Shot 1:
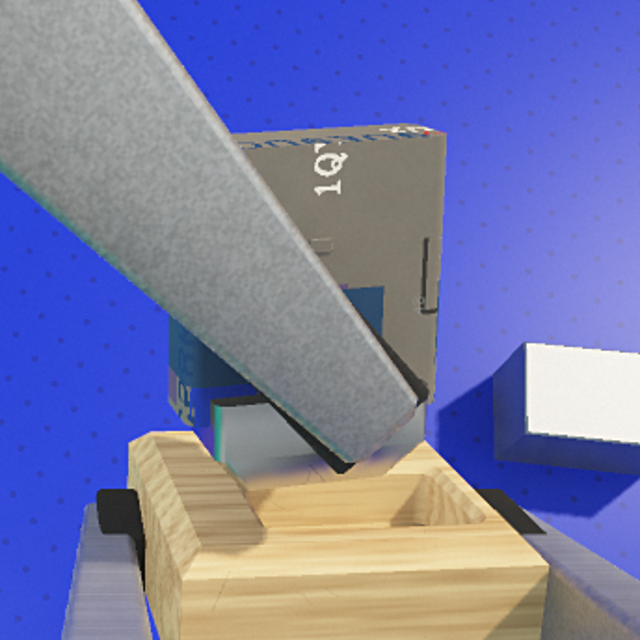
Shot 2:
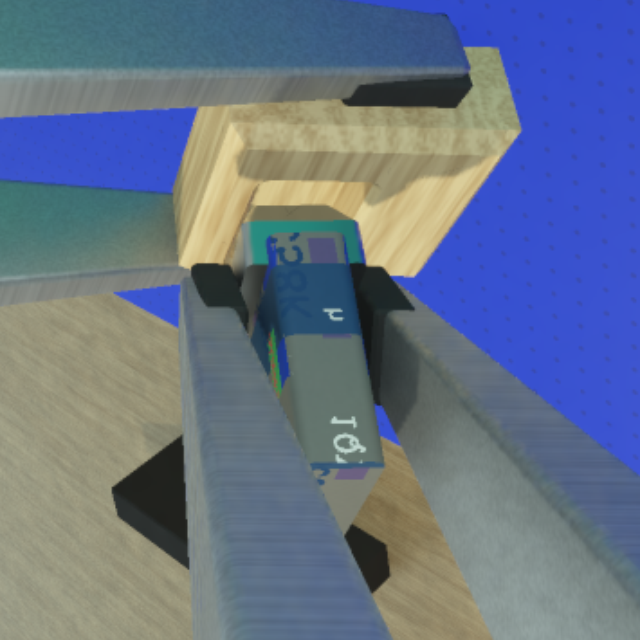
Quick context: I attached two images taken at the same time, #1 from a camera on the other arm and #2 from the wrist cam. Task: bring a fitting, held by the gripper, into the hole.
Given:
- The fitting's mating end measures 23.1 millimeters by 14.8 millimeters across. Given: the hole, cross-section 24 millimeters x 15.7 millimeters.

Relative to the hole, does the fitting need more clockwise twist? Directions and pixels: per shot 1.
Yes.
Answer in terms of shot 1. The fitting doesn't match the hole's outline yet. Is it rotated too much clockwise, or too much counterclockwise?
It's rotated too much counterclockwise.
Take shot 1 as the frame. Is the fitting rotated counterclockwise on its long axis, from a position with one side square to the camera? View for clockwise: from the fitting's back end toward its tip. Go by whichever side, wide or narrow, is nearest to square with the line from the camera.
yes
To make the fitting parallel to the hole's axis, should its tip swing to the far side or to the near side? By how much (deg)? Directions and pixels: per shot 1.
near side, 1°
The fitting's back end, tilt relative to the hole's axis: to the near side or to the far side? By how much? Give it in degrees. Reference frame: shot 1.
near side, 1°
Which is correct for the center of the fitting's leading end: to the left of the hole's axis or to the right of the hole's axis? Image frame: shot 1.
left
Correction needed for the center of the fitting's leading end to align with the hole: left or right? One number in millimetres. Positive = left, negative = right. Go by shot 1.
-6.3
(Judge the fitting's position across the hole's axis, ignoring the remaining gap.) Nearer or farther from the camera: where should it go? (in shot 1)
farther
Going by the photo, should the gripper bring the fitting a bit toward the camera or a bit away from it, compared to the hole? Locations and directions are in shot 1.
A bit away from the camera, 7.5 mm.
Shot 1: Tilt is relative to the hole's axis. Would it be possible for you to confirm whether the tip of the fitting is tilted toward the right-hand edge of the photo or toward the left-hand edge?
It is tilted toward the right-hand edge.
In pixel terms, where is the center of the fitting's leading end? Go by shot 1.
[298, 464]
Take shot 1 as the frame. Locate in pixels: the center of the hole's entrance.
[354, 494]
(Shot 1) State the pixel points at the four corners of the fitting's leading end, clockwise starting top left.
[215, 454], [349, 440], [386, 475], [243, 491]
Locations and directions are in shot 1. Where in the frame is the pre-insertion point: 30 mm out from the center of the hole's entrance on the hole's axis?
[373, 240]
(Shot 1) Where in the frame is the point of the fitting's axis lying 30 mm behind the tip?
[304, 195]
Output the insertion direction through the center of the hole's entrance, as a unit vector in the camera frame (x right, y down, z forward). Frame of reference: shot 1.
[-0.01, 0.96, 0.28]
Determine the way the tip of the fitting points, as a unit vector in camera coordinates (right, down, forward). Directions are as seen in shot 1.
[0.03, 0.96, 0.29]
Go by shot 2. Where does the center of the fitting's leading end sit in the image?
[282, 237]
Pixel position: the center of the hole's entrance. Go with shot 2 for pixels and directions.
[298, 228]
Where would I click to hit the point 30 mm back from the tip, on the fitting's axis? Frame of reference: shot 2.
[314, 454]
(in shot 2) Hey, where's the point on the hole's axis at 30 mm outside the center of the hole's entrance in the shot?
[330, 433]
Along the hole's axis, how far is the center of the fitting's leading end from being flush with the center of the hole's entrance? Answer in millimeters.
6.1 mm
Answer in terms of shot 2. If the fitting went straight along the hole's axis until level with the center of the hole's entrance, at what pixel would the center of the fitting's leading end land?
[276, 197]
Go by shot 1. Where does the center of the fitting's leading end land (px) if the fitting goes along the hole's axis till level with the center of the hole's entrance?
[295, 516]
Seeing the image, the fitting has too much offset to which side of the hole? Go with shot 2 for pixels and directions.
The left
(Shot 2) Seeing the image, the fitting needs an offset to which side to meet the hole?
The right
